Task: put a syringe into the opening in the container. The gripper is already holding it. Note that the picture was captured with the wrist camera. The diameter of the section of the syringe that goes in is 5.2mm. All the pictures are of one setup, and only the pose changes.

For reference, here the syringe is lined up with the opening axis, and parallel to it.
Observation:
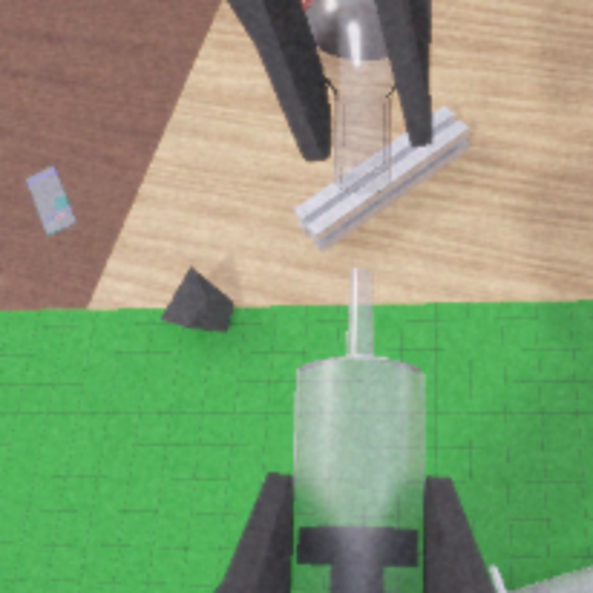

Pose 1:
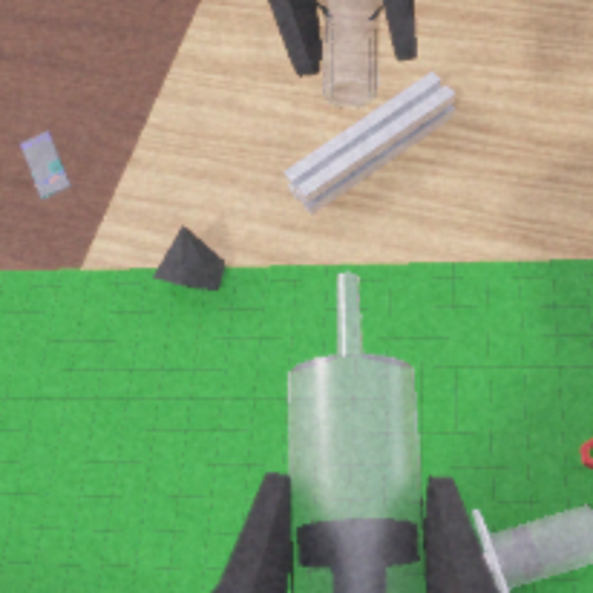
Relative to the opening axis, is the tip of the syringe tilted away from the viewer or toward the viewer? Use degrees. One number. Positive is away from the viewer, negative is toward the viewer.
5
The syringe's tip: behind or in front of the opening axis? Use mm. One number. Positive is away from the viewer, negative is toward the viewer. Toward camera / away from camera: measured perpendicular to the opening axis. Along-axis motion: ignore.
-1.3
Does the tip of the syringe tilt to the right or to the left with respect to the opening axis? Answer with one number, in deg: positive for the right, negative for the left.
-3

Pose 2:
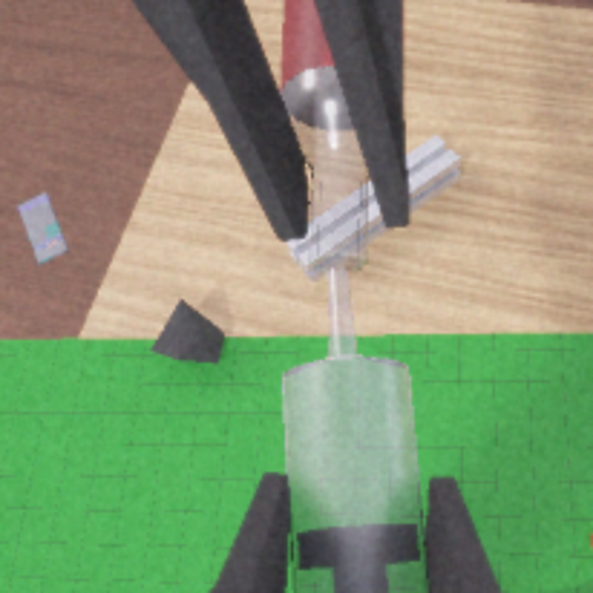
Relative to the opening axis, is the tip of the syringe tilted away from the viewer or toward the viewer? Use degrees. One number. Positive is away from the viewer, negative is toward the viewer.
1
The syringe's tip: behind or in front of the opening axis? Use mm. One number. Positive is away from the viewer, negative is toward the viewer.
-3.6
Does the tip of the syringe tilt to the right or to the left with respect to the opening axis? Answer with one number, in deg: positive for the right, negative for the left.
-5

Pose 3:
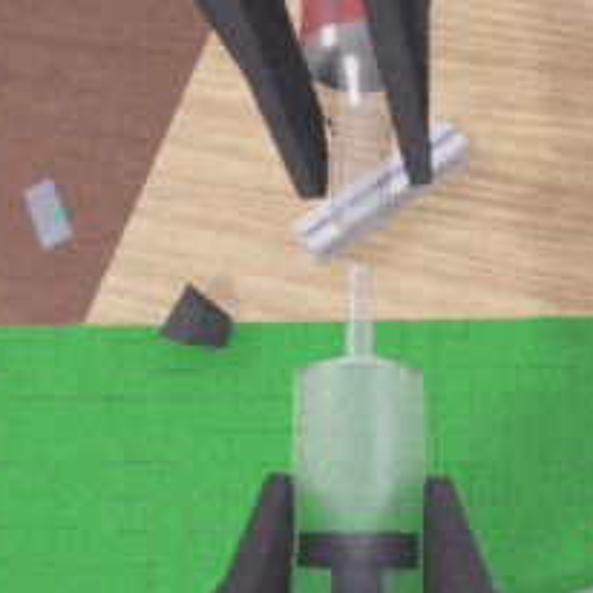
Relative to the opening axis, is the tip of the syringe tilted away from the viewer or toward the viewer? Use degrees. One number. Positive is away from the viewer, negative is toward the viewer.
-4
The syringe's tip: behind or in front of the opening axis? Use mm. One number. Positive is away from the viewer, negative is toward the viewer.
-2.1
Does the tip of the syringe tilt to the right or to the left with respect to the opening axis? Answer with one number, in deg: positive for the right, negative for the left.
0

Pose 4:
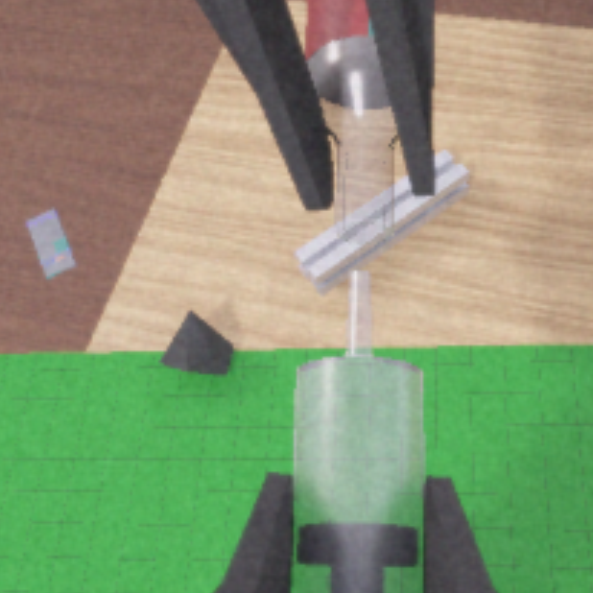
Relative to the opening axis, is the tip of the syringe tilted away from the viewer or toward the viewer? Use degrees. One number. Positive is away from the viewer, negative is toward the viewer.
0
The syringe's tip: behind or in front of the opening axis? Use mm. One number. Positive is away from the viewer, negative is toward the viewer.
0.8
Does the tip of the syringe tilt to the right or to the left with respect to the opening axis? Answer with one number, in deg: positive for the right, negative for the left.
0

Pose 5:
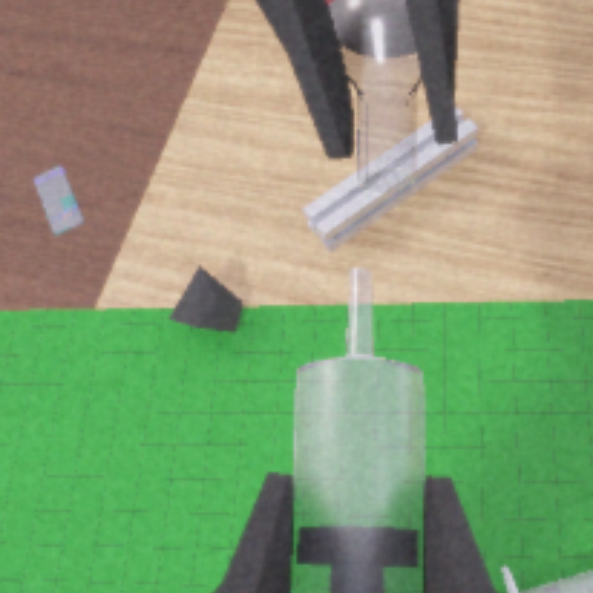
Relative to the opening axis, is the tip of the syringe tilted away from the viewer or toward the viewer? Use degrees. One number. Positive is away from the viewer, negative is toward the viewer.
0
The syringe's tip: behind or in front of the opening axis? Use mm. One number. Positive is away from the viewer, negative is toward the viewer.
1.2
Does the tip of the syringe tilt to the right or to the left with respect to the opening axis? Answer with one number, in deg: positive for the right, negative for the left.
0

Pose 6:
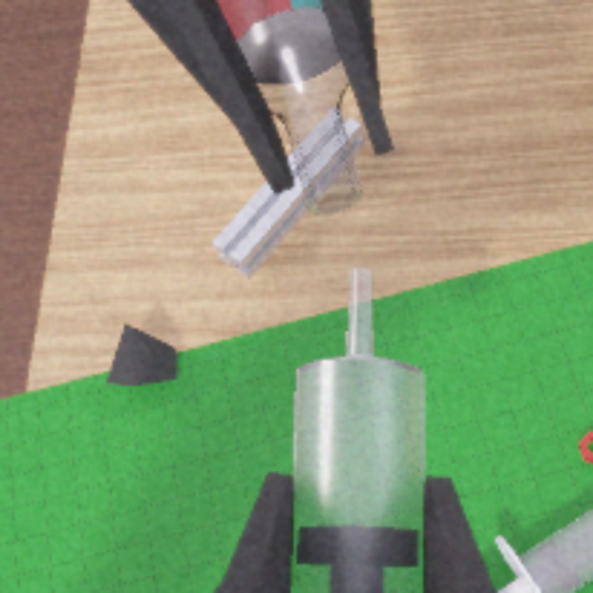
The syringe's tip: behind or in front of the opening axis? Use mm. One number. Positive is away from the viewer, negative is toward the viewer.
-1.4
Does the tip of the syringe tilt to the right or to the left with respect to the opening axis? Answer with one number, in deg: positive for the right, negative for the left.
15

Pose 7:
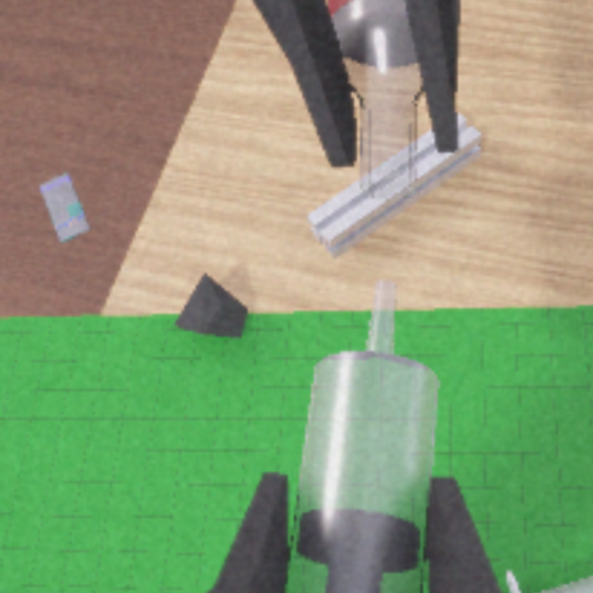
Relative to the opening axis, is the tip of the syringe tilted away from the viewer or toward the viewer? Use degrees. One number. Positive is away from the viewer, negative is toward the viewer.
9
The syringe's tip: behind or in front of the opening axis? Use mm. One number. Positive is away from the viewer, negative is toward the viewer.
6.4
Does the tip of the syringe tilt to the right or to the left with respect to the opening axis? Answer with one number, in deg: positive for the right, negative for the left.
5
